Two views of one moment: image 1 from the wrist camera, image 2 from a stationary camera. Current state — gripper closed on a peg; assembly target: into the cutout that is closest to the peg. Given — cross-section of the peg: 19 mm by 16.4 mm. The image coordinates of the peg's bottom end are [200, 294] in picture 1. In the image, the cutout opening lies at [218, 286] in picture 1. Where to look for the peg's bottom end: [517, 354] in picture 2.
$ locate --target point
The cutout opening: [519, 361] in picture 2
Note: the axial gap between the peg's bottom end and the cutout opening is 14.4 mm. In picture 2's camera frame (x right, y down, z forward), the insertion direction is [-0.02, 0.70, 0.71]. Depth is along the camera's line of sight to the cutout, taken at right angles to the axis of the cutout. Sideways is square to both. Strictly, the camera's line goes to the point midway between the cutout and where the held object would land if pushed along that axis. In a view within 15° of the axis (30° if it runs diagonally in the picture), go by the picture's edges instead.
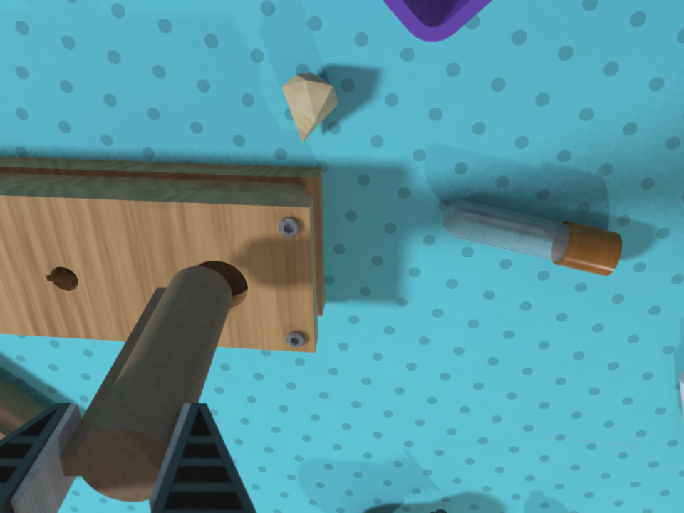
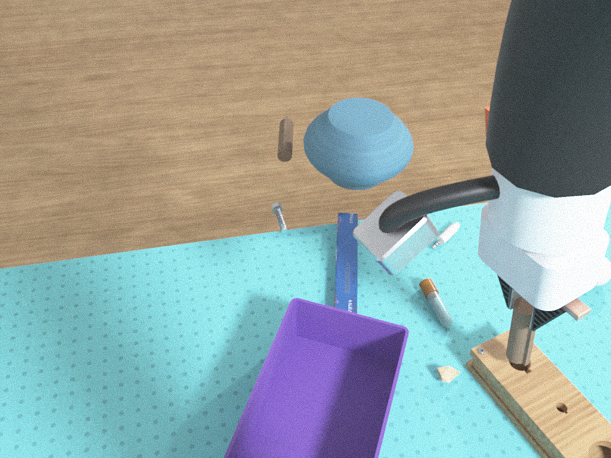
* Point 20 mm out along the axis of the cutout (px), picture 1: [197, 331]
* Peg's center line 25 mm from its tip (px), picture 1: [176, 349]
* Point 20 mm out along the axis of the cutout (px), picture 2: [526, 346]
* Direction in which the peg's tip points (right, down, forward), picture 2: [0.12, 0.72, 0.69]
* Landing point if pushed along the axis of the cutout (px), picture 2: [512, 365]
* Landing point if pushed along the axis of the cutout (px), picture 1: [215, 264]
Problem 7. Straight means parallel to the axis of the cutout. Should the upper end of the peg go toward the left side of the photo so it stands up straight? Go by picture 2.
No
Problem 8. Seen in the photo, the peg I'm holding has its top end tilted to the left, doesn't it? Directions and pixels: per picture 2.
Yes
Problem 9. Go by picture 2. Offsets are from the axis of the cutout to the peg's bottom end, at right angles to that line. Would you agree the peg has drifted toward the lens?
Yes
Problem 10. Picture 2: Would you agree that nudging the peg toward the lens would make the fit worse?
Yes
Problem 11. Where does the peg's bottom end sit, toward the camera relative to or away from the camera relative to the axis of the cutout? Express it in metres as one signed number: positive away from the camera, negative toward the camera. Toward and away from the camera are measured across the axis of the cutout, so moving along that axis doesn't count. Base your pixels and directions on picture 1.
-0.0067
